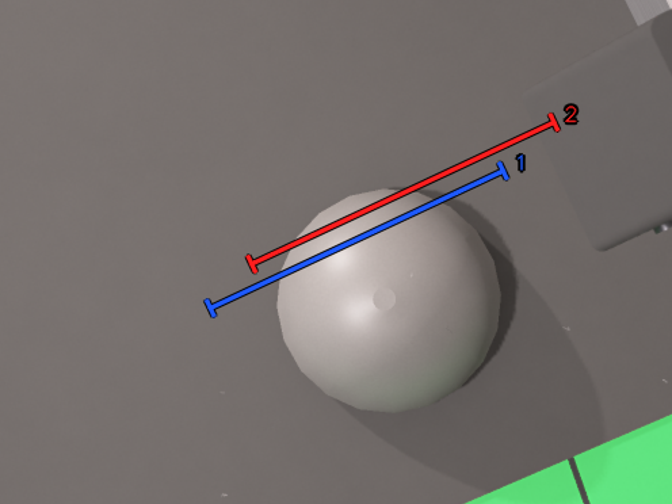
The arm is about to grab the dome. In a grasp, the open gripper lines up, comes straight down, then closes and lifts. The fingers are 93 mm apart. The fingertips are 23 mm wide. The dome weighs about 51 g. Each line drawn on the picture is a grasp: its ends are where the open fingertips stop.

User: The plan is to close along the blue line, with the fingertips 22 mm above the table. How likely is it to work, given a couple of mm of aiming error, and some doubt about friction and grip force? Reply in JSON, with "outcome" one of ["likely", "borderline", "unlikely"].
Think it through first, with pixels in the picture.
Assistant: Open fingertips: (210, 308) and (503, 170)
Way in: clear.
The fingers overlap it by 11 mm from their tips.
They meet a corner or a slope.
That's too steep for friction to hold.
Answer: {"outcome": "unlikely"}
